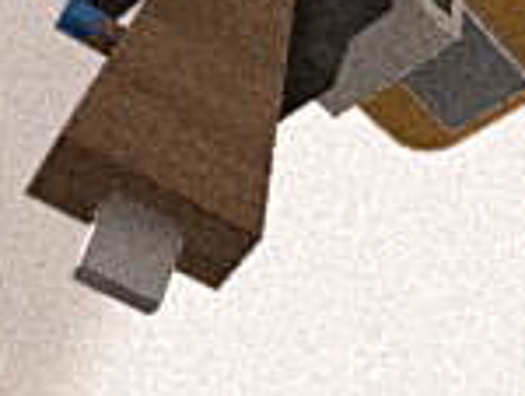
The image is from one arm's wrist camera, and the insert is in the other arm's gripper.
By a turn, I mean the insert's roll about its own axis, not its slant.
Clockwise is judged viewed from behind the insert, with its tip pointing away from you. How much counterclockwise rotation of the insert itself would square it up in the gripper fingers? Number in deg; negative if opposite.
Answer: 15
